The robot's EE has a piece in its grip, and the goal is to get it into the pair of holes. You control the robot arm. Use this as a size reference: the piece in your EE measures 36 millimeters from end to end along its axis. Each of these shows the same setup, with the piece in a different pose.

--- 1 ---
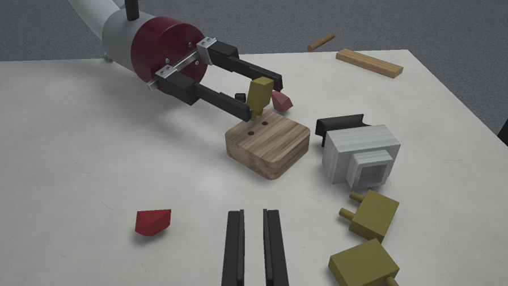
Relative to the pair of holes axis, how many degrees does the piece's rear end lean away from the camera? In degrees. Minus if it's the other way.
17

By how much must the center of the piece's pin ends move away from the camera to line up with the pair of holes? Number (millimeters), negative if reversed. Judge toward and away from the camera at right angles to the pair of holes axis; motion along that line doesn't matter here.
2.3

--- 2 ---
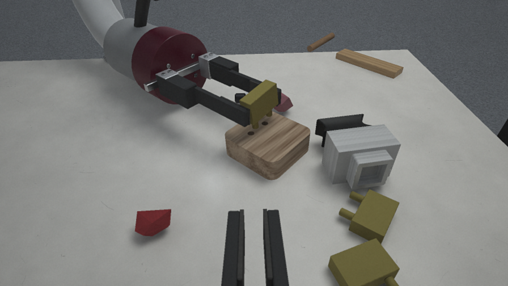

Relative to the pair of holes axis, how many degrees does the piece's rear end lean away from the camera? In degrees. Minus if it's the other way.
-6

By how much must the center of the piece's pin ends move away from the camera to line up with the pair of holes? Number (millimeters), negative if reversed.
-3.3

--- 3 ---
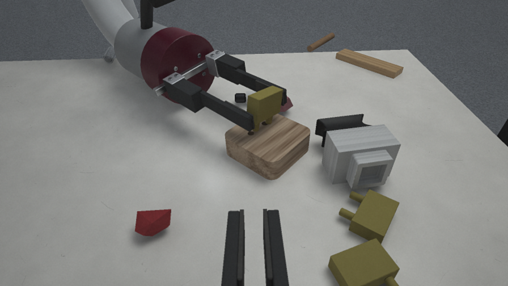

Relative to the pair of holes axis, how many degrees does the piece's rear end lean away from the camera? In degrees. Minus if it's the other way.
7

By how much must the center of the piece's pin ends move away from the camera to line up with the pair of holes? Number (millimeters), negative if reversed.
1.9

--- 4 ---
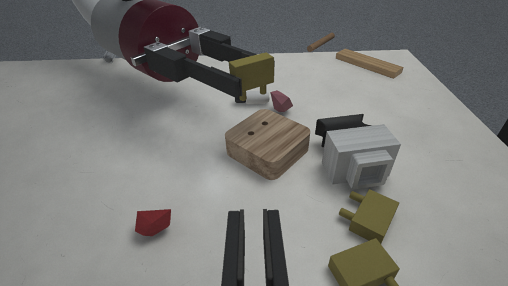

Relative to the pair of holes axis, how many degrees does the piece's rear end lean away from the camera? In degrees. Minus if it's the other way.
1

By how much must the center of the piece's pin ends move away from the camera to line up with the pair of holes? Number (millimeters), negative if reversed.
-3.9

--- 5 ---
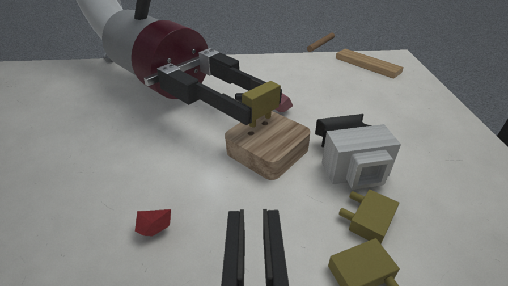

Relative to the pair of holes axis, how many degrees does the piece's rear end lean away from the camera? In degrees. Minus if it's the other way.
-1

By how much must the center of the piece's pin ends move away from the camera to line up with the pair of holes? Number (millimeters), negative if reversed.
-2.9

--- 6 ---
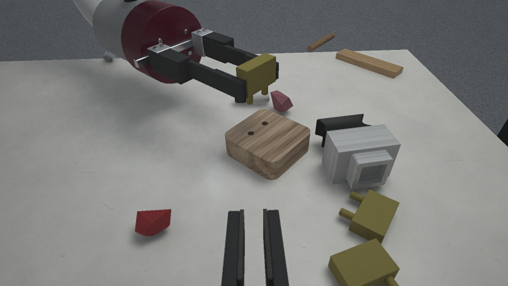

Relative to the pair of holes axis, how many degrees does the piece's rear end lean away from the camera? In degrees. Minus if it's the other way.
0

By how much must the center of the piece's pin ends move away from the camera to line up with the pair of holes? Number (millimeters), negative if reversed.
0.0

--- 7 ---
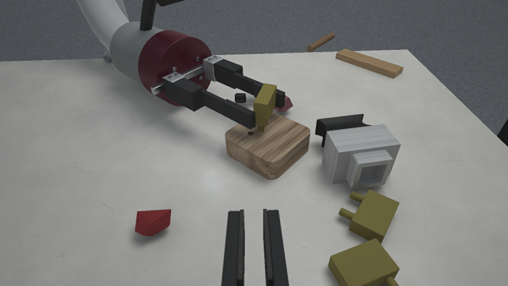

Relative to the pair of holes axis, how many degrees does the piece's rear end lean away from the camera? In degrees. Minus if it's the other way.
0

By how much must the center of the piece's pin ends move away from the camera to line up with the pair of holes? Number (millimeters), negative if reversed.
-5.5

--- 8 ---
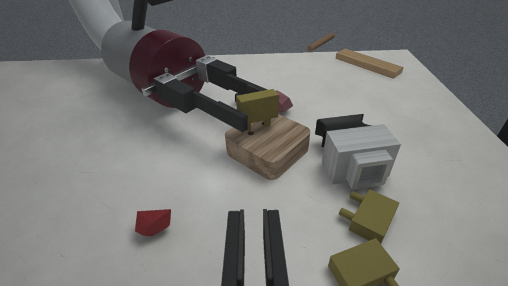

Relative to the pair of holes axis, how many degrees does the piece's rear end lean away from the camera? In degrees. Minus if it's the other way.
3

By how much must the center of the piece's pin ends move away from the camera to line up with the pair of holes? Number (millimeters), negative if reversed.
2.6
